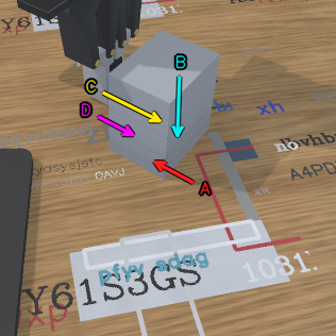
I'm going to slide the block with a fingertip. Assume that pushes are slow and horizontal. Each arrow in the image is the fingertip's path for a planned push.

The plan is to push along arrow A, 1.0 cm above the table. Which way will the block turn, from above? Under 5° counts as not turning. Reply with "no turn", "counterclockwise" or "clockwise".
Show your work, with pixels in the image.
The push goes from (192, 182) to (155, 162).
In the image, it goes mostly left.
The center of mass is at (162, 103). Projected to the push's height, it's at (160, 128).
The push's line passes below the center of mass.
Pushing left, below the center of mass, turns it clockwise.
Answer: clockwise
